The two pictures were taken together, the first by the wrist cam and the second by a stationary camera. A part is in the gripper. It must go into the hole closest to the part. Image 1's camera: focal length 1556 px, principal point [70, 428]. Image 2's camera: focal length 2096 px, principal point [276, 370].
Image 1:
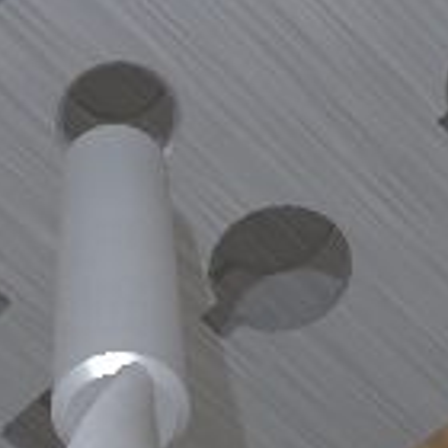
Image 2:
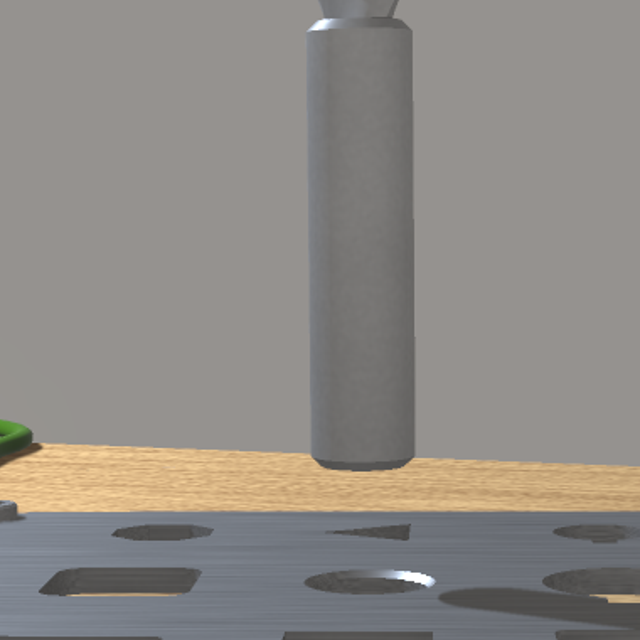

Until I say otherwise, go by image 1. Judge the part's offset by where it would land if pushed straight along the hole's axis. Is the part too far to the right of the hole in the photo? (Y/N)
N
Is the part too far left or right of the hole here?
left
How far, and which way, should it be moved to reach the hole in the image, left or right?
1 mm right
